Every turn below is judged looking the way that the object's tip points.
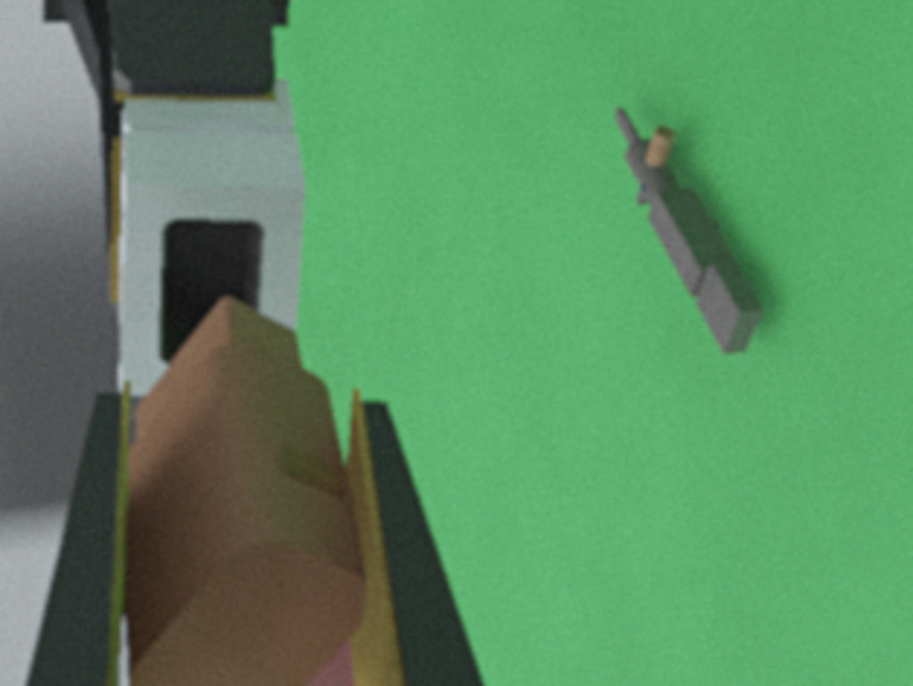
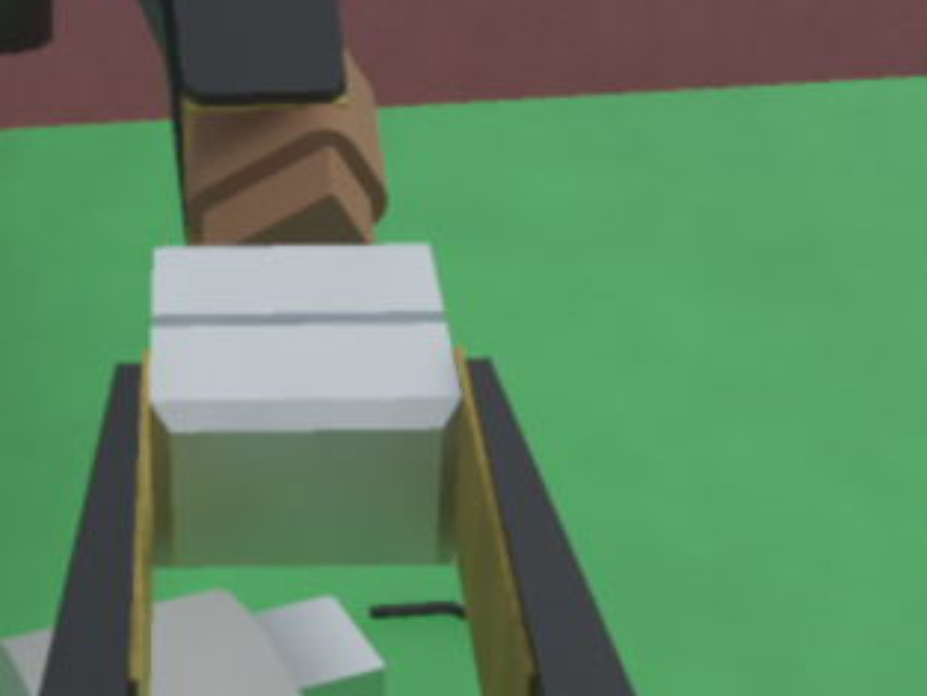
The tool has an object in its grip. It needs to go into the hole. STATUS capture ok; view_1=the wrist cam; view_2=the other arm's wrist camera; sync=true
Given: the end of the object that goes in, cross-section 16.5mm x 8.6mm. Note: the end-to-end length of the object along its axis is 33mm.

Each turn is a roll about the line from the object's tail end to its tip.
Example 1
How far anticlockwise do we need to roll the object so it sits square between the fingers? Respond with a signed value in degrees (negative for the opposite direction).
31.6
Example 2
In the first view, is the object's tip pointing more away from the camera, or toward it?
Away
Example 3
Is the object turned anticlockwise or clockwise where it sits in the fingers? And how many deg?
31.6° clockwise
